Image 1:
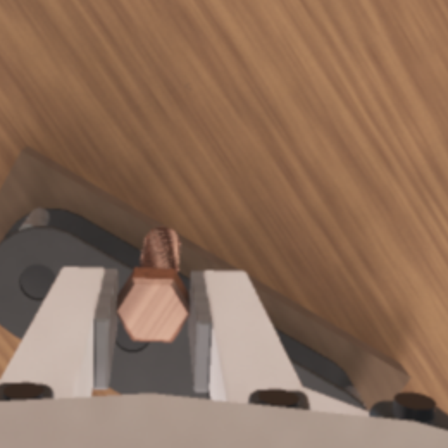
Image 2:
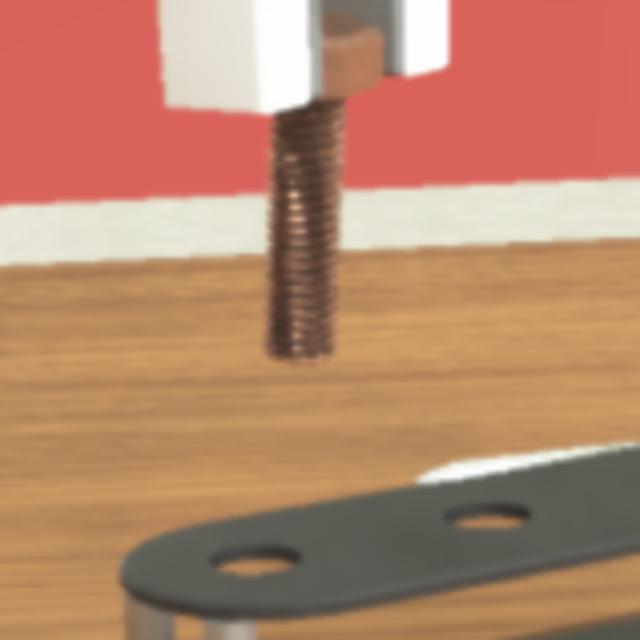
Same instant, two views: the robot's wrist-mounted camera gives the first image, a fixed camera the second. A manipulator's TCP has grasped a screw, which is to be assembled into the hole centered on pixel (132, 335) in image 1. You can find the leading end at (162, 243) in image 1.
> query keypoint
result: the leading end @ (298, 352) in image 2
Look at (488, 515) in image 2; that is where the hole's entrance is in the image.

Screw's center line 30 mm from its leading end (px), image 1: (153, 301)
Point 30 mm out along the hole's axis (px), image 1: (127, 386)
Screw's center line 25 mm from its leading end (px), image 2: (308, 117)
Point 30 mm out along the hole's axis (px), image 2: (483, 215)
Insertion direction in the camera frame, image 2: [0.03, 0.94, 0.34]
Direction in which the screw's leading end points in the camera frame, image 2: [-0.04, 0.90, 0.44]
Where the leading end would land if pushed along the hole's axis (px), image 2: (303, 467)
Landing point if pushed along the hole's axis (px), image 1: (162, 229)
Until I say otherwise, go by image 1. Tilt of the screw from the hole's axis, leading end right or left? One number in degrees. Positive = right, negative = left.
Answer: 2.7
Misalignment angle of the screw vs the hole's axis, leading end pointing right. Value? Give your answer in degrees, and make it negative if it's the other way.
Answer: 2.7
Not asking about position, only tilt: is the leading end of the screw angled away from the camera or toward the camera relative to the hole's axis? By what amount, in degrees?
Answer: Toward, 7.1 degrees
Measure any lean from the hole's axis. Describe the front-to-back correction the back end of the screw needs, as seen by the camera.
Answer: Leaning toward the camera
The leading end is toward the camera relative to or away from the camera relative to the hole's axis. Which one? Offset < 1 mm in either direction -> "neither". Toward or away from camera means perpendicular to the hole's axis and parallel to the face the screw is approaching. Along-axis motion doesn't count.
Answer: Toward
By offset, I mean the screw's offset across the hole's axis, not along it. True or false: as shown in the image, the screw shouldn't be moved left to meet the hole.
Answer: False
